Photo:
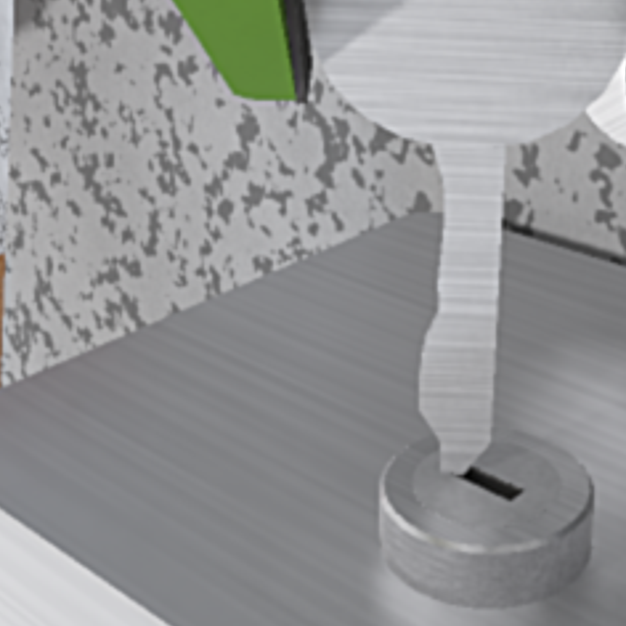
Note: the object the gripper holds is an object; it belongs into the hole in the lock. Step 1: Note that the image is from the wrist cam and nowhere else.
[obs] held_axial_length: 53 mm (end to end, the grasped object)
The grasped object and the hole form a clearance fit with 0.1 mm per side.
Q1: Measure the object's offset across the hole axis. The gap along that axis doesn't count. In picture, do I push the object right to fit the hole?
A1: Yes
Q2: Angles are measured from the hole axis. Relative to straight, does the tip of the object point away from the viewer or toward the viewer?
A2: toward
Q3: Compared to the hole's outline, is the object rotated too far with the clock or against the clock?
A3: against
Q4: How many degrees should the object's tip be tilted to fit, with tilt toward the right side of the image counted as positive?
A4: 2°
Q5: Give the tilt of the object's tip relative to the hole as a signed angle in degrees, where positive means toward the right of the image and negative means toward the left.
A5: -2°
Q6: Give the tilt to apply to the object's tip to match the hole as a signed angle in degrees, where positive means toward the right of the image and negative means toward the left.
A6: +2°
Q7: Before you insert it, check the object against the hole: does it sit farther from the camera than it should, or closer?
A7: Farther
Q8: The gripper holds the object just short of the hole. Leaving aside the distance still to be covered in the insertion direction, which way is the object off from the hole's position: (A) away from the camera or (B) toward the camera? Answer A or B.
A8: A
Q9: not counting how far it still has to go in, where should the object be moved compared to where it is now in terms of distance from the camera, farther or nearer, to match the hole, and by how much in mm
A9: nearer, 1 mm
